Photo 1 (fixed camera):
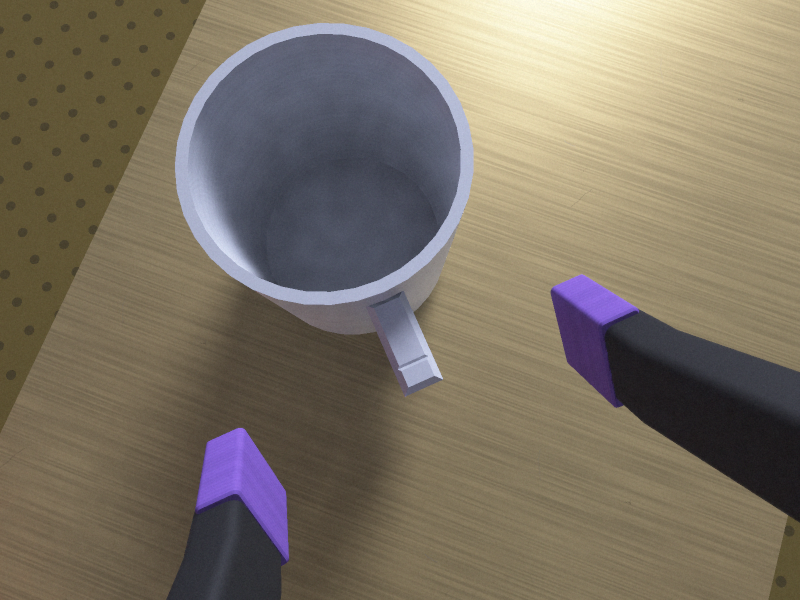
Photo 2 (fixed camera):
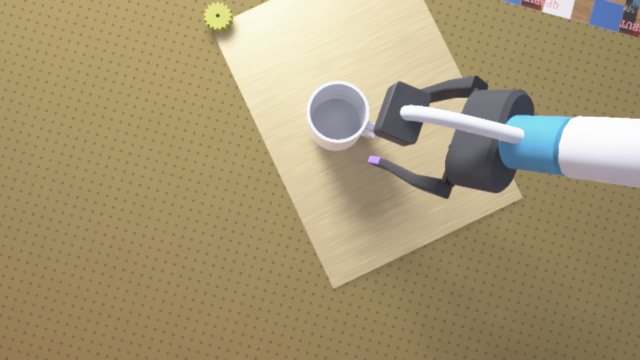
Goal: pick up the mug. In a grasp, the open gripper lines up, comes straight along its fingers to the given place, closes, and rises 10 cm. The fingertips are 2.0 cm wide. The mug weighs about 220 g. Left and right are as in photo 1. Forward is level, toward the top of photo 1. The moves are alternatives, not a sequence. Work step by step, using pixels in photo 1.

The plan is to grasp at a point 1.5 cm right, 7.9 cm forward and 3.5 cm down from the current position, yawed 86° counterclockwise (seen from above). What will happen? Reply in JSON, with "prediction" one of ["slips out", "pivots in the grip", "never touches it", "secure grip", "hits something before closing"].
Open fingertips: (416, 49) and (497, 254)
Their height above the table: 5.9 cm
Way in: clear.
The fingers overlap it by 1.2 cm from their tips.
They meet a corner or a slope.
That's too steep for friction to hold.
Answer: {"prediction": "slips out"}

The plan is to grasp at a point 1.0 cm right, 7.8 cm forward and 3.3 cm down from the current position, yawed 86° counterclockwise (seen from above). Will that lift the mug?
Open fingertips: (401, 48) and (482, 255)
Their height above the table: 6.1 cm
Way in: clear.
The fingers overlap it by 2.1 cm from their tips.
They meet a corner or a slope.
That's too steep for friction to hold.
Answer: No.

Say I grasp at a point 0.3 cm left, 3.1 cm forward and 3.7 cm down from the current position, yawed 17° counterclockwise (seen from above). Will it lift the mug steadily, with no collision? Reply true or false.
Open fingertips: (311, 373) and (491, 217)
Their height above the table: 5.7 cm
Way in: clear.
The fingers overlap it by 2.7 cm from their tips.
Width at the pads: 5.1 cm
Once gripped, the pads press on it head-on.
Weight: about 220 g
Center of mass: (350, 229)
The pads can hold that.
Answer: true

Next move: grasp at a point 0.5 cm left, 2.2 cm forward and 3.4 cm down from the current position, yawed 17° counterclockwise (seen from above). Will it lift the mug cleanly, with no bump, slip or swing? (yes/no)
Open fingertips: (302, 403) and (487, 242)
Their height above the table: 6.0 cm
Way in: clear.
The fingers overlap it by 2.3 cm from their tips.
Width at the pads: 1.6 cm
Once gripped, the pads press on it head-on.
Weight: about 220 g
Center of mass: (350, 229)
The pads can hold that.
Answer: yes

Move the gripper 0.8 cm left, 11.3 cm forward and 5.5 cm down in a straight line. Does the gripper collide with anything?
Path of the gripper's tip: (415, 392) to (389, 90)
Height above the table: 9.4 cm to 3.9 cm
After 3.9 cm, a finger hits the mug at (259, 290).
Answer: Yes

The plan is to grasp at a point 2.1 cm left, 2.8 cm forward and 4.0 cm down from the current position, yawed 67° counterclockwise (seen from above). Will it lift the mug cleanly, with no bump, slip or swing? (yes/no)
Open fingertips: (347, 192) and (348, 425)
Their height above the table: 5.4 cm
Way in: a finger hits the mug at (463, 126).
Answer: no

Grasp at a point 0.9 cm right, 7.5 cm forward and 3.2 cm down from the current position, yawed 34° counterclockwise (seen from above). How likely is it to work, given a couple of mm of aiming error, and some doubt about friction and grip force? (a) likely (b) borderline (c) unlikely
Open fingertips: (376, 252) and (500, 64)
Their height above the table: 6.2 cm
Way in: a finger hits the mug at (423, 264).
Answer: c

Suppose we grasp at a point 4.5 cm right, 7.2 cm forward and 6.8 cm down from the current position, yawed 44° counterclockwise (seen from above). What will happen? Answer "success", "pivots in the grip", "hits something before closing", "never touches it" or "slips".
Open fingertips: (489, 292) and (554, 119)
Their height above the table: 2.6 cm
Way in: clear.
Between the pads: nothing. They close 1.5 cm to the side of it.
Answer: never touches it
